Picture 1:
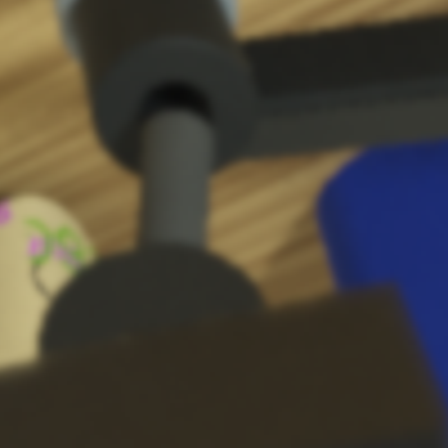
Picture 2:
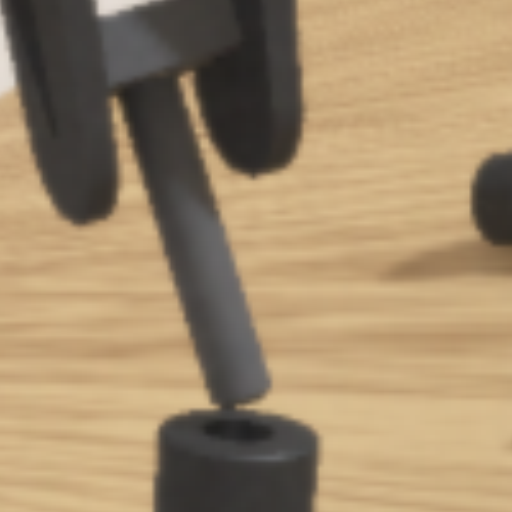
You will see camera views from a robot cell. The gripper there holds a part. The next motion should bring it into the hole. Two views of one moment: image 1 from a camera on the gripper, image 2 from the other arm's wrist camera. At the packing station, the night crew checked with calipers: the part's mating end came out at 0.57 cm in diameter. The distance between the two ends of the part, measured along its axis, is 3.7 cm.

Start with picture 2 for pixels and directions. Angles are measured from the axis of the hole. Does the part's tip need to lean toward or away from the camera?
It needs to lean away from the camera.
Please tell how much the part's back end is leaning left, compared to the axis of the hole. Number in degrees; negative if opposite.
20.2
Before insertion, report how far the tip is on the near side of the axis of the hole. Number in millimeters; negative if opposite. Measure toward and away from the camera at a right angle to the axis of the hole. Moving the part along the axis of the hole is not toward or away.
-0.1
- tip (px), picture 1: (178, 127)
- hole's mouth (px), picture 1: (175, 114)
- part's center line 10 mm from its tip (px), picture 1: (172, 220)
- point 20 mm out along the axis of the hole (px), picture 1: (212, 248)
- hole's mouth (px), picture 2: (238, 430)
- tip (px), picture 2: (243, 402)
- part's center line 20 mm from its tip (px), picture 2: (180, 194)
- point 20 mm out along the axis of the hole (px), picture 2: (254, 216)
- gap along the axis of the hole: 2.7 mm
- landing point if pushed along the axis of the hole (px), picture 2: (241, 430)
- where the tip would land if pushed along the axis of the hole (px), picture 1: (174, 111)
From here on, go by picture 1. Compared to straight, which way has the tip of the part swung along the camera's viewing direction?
Toward the camera
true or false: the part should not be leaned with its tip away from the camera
false
